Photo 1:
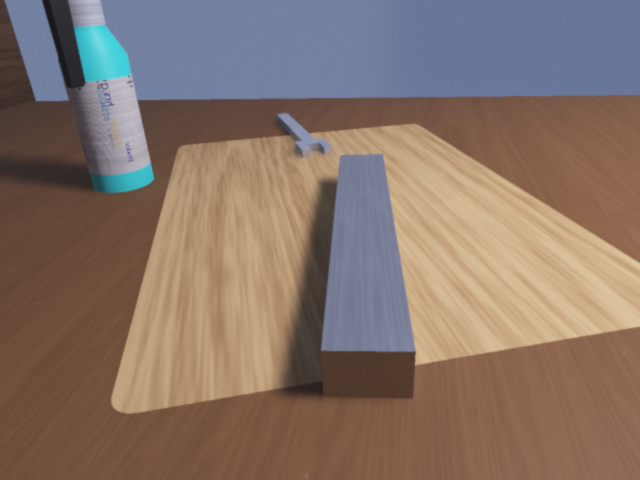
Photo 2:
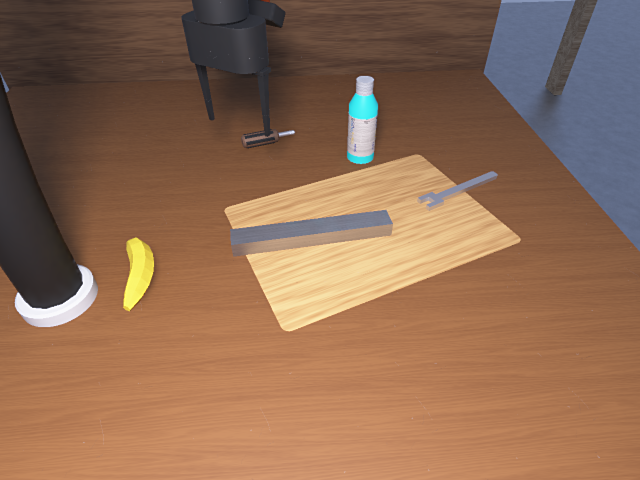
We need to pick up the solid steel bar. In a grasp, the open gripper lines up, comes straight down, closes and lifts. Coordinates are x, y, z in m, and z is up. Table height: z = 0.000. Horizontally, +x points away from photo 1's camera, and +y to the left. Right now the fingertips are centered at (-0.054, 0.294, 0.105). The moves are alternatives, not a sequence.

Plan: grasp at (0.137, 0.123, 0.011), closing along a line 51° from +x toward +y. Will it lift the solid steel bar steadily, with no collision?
No.

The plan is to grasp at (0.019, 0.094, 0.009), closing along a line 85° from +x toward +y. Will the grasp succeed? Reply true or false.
false

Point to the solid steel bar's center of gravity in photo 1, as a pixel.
(363, 233)

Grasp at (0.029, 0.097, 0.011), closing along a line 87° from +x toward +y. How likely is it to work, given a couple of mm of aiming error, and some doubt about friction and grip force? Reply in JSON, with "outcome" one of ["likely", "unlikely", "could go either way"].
{"outcome": "could go either way"}

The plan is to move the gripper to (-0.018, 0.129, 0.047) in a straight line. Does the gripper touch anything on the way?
No.

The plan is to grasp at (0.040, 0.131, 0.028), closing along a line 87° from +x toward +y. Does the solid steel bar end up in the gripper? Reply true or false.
false

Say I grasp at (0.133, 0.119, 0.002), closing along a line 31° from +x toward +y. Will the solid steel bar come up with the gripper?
No

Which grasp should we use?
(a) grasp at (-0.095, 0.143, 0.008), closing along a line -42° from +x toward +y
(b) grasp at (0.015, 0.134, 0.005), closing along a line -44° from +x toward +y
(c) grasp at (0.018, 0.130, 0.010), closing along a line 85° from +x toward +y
(c)

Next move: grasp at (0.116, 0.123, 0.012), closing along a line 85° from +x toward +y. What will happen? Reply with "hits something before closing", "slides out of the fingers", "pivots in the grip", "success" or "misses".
pivots in the grip
